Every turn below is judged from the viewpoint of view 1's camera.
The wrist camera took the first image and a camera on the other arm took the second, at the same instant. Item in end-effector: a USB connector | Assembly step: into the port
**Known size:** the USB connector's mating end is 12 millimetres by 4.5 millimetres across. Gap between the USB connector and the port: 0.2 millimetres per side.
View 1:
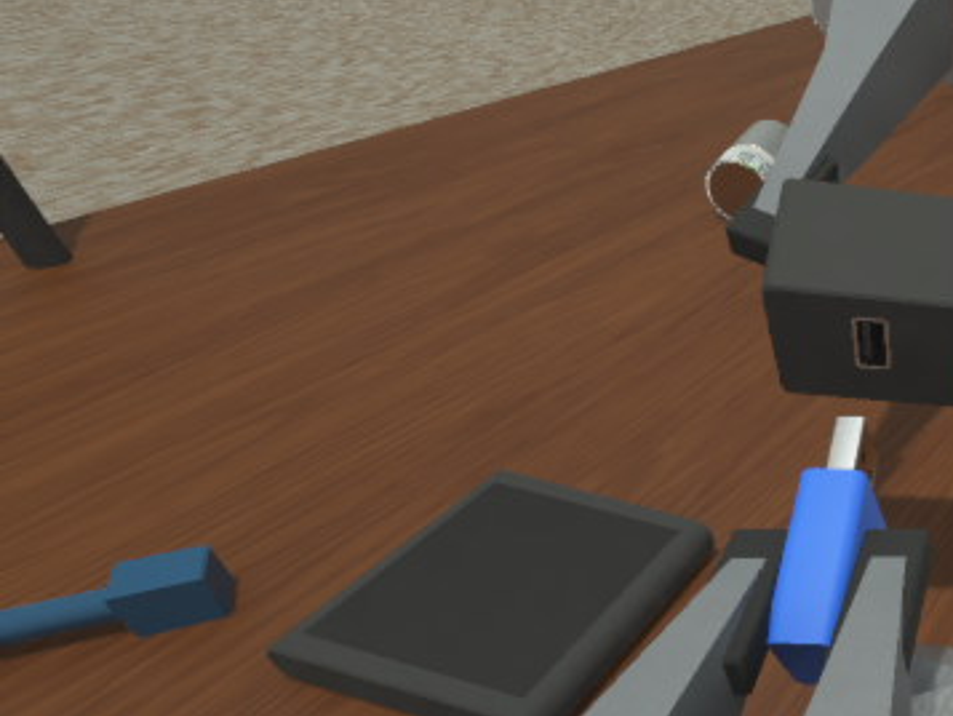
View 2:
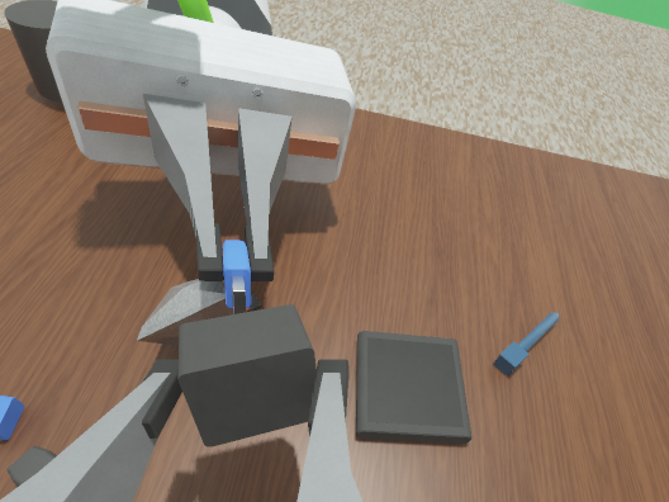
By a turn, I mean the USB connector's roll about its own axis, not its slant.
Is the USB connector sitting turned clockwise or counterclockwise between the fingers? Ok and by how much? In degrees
Clockwise, 1°
